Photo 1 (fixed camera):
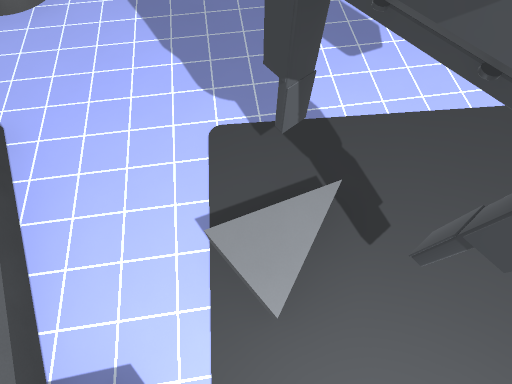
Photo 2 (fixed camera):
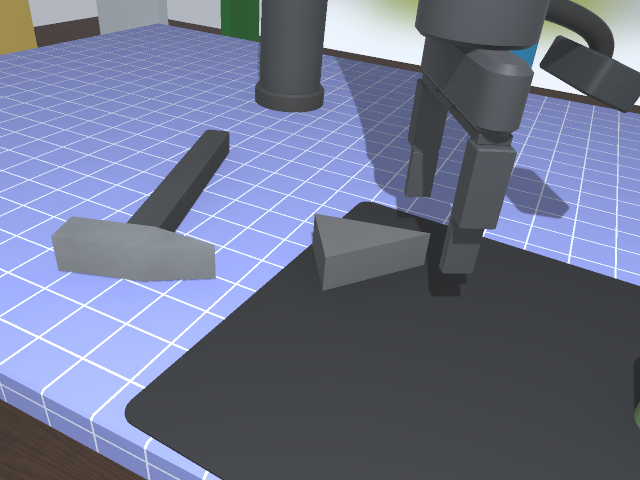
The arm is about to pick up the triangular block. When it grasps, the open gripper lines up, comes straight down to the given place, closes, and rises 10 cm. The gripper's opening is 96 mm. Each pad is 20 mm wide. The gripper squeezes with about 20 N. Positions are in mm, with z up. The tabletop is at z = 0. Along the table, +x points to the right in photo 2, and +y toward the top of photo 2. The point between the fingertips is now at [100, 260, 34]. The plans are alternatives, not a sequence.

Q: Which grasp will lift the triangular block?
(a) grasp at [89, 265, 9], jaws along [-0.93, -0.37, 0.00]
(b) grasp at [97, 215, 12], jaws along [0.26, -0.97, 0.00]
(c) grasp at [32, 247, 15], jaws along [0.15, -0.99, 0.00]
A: (c)

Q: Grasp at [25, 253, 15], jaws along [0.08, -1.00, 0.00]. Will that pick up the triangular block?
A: Yes

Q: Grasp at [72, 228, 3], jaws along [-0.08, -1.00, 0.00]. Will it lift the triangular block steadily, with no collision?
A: Yes

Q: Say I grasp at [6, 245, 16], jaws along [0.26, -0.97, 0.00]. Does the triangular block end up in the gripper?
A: No
